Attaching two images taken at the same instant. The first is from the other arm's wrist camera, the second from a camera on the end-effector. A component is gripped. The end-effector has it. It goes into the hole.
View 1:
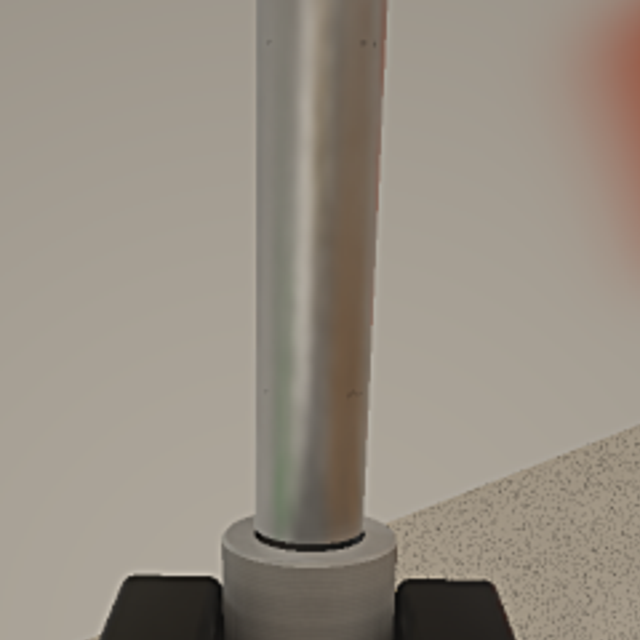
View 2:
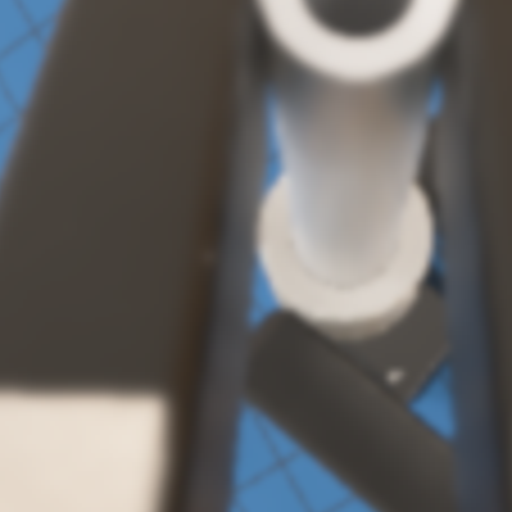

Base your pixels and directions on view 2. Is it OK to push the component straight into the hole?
Yes. It's lined up and straight, so push it straight in.
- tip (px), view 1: (309, 526)
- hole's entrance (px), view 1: (309, 533)
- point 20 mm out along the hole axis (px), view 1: (312, 326)
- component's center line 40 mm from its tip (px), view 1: (320, 69)
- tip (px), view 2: (345, 233)
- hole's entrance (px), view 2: (345, 233)
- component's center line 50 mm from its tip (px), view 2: (350, 138)
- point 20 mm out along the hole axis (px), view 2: (345, 203)
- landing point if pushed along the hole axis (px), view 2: (345, 234)
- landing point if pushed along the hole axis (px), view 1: (309, 534)
